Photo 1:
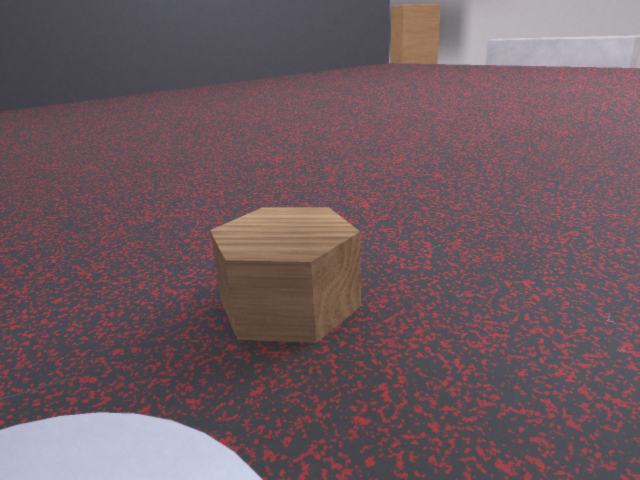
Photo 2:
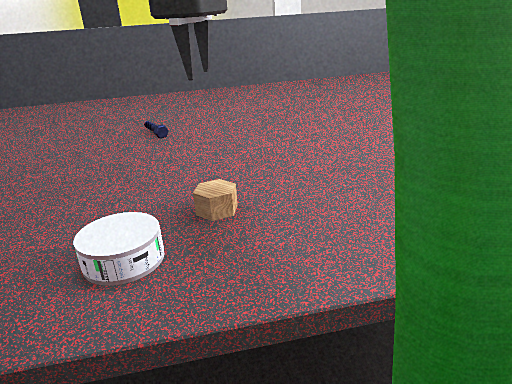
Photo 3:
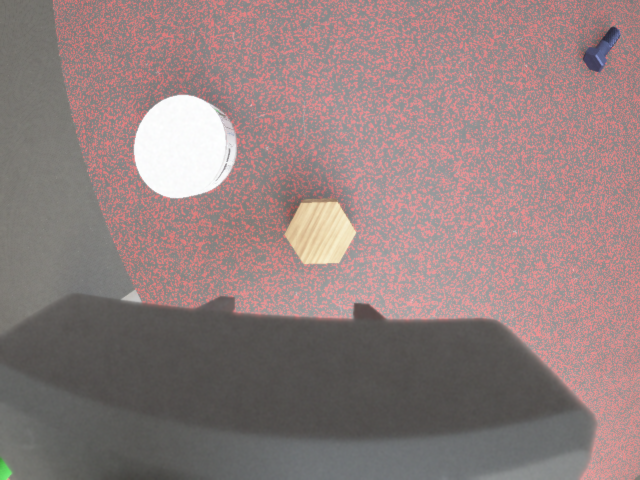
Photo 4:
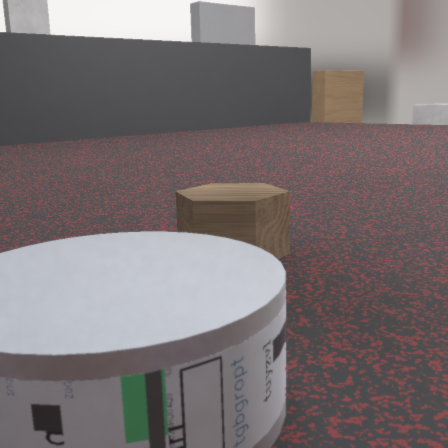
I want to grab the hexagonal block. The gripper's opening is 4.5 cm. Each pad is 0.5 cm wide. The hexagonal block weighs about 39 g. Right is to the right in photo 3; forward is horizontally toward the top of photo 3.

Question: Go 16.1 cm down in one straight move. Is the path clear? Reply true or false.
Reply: false
